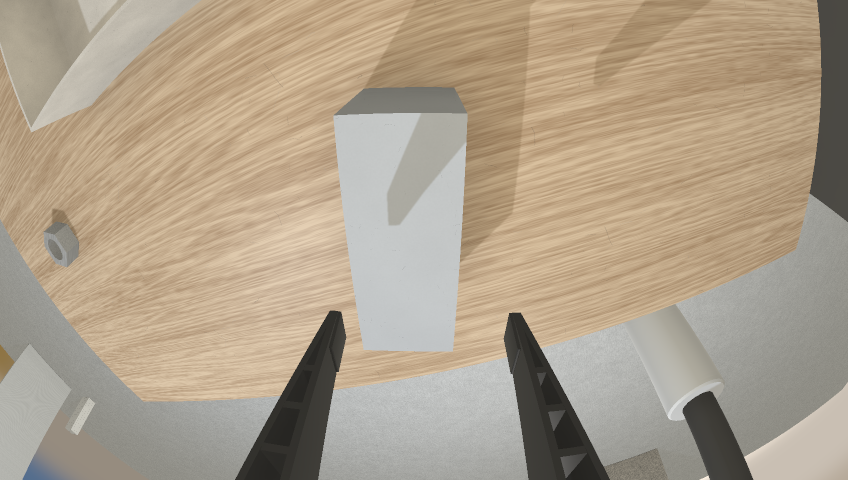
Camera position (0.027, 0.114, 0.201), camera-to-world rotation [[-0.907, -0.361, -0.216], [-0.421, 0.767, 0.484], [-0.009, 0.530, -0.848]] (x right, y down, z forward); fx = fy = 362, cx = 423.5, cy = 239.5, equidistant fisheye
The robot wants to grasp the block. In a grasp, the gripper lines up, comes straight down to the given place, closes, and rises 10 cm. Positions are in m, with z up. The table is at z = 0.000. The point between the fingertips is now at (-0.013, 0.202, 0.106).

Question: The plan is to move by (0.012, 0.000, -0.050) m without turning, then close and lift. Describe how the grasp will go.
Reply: It's held firmly, and lifts cleanly.

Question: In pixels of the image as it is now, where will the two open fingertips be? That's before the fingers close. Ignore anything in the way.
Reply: (339, 241) and (466, 242)
